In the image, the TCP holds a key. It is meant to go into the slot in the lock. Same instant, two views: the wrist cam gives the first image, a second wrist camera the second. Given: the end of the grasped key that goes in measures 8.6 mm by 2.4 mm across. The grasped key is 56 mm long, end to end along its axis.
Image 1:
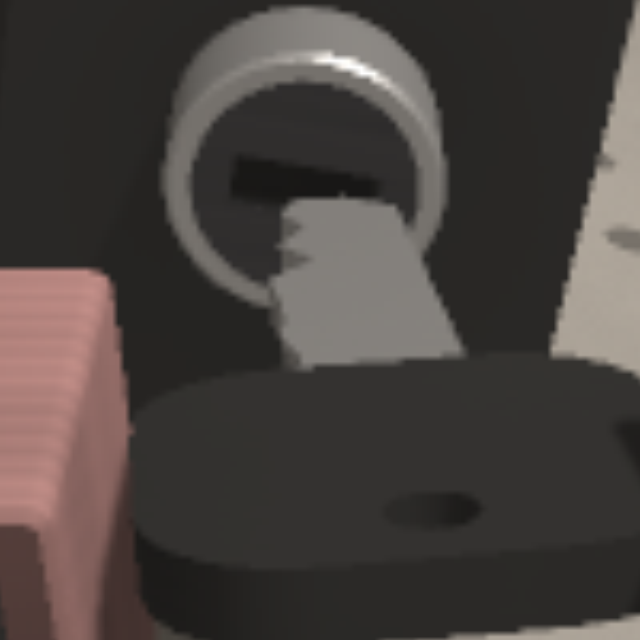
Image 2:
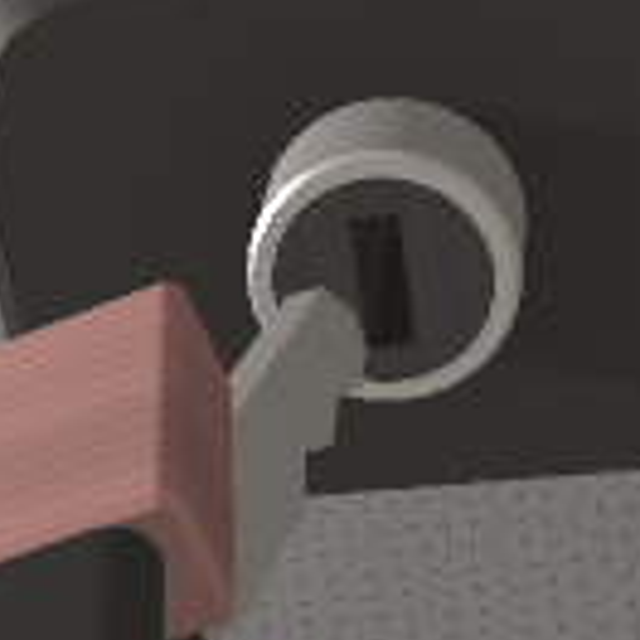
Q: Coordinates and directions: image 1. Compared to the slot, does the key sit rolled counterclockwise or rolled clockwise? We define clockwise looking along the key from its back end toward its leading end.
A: Counterclockwise
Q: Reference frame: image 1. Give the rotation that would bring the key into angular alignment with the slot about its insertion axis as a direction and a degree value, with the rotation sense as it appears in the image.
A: clockwise 12 deg
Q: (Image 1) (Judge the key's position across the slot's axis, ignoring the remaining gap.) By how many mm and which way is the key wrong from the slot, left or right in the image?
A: 0.9 mm right
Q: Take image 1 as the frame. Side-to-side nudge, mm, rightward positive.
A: -0.9 mm
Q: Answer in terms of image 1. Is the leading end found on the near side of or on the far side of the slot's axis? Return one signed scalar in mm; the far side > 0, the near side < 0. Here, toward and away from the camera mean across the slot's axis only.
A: -1.7
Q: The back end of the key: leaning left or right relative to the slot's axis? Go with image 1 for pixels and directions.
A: Right
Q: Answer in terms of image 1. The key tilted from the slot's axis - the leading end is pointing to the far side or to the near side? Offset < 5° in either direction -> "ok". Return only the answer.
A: Far side
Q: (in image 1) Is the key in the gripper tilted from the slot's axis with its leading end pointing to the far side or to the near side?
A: Far side
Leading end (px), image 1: [320, 217]
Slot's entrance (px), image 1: [305, 189]
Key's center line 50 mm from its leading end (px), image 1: [428, 533]
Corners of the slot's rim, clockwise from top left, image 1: [235, 154], [382, 178], [373, 224], [228, 200]
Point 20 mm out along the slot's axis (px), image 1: [304, 333]
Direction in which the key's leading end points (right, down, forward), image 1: [-0.16, -0.37, 0.91]
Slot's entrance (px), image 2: [382, 282]
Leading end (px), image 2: [342, 334]
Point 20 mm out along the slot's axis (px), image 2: [354, 438]
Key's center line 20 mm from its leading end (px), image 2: [241, 489]
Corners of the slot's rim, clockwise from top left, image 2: [348, 218], [398, 213], [416, 344], [368, 349]
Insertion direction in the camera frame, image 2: [0.15, -0.61, 0.78]
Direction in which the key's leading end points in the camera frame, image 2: [0.33, -0.56, 0.76]
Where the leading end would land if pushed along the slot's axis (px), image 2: [354, 277]
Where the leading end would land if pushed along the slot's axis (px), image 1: [319, 165]
